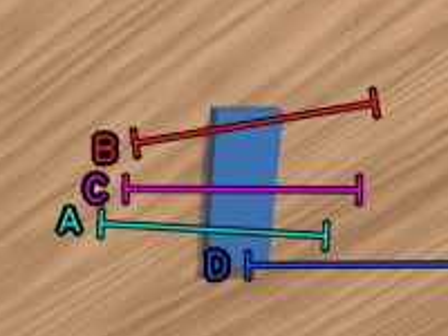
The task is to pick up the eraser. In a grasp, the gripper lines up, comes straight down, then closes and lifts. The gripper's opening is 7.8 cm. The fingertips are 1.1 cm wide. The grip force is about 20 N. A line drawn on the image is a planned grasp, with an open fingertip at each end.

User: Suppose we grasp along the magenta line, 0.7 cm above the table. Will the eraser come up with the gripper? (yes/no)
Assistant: yes
